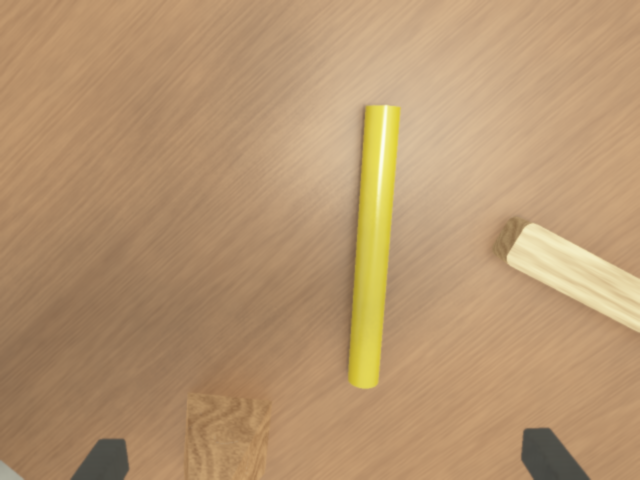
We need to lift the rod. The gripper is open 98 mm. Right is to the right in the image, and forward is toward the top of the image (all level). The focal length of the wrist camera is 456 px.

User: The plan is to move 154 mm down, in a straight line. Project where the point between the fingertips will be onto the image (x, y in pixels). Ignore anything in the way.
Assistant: [320, 270]

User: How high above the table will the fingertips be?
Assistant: -7 mm

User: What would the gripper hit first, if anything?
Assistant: The table
